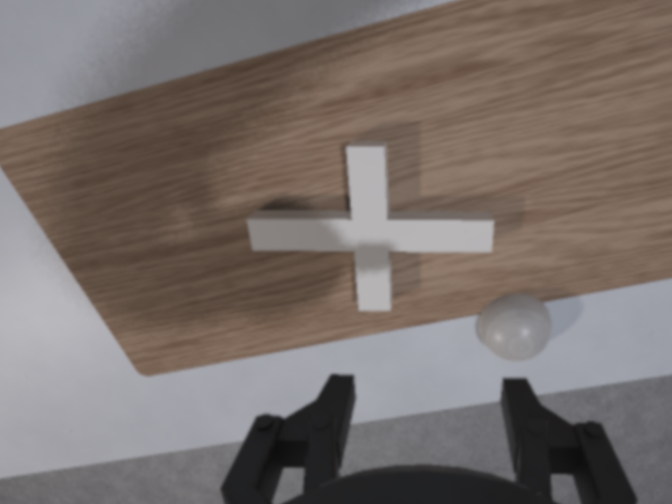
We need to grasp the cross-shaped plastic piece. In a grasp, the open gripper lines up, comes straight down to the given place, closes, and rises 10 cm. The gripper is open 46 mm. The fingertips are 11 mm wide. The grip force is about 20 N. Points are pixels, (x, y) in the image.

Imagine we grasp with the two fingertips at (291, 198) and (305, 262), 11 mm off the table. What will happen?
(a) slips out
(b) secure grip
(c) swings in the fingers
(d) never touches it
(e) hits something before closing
b
